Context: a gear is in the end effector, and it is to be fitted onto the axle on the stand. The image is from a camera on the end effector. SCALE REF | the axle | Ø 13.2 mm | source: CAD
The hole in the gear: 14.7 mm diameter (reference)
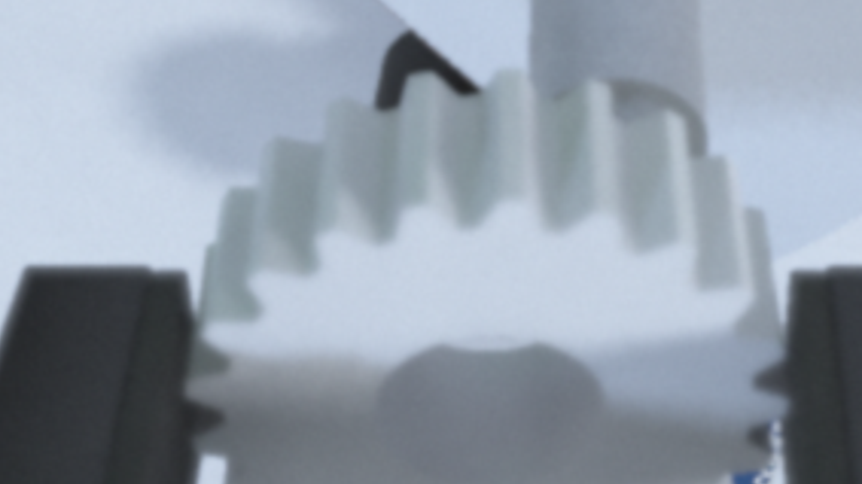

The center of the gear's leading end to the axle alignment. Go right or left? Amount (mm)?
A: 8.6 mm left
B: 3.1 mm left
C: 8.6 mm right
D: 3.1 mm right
C
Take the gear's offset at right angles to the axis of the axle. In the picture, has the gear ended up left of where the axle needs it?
Yes
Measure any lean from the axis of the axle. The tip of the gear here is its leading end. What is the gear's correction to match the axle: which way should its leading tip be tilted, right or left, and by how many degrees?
Right, 2 degrees
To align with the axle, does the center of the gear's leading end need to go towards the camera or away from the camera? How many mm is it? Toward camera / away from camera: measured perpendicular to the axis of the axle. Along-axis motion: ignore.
Away, 1.0 mm
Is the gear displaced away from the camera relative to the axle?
No
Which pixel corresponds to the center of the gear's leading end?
(489, 277)
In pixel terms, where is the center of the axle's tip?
(617, 145)
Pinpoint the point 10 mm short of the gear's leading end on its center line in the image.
(490, 397)
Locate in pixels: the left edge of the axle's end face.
(525, 144)
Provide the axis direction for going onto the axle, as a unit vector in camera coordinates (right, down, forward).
[0.00, -0.60, 0.80]
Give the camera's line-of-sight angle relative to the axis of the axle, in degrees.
45°
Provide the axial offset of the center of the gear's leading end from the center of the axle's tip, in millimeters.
13.6 mm
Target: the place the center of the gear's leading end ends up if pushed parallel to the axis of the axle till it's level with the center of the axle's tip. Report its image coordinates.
(497, 133)
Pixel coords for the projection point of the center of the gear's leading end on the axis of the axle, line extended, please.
(618, 289)
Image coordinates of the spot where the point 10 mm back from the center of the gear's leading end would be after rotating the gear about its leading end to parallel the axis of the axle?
(483, 397)
